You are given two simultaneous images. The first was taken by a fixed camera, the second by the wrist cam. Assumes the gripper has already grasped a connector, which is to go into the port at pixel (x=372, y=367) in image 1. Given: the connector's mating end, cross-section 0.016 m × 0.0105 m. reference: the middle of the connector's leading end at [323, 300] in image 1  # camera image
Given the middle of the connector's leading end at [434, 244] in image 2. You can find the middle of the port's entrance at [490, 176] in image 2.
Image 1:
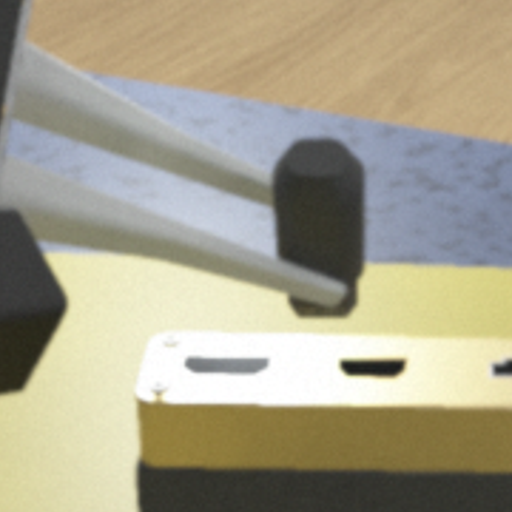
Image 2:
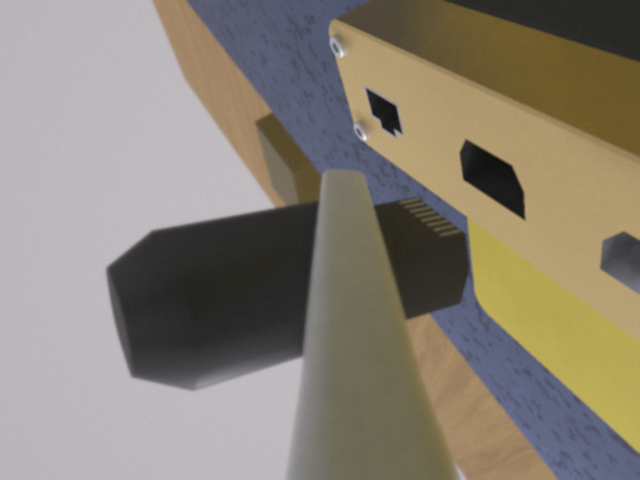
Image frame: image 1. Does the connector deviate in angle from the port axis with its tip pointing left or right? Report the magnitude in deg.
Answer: 1 degree right
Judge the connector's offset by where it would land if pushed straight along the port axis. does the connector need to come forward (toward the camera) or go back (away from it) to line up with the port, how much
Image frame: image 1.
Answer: back, 5.0 mm
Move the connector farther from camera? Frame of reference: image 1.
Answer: Yes
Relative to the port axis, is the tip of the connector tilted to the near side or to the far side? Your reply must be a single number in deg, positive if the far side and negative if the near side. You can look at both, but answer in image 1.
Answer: 23
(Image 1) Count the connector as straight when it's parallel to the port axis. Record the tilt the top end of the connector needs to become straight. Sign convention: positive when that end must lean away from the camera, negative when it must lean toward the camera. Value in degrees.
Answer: 23°
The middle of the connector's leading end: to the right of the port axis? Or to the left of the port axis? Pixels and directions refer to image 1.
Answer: left
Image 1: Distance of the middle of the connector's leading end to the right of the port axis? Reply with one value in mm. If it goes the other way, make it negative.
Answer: -11.2
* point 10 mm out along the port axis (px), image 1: [372, 329]
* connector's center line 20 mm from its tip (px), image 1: [320, 240]
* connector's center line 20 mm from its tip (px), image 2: [315, 273]
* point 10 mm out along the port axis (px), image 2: [444, 204]
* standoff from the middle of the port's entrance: 19.8 mm
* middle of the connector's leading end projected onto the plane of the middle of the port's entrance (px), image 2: [536, 179]
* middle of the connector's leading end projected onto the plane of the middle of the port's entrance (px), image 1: [324, 378]
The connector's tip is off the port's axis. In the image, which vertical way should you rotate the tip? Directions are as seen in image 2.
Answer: Up
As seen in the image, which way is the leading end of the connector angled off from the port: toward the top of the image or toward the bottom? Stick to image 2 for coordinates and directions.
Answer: bottom
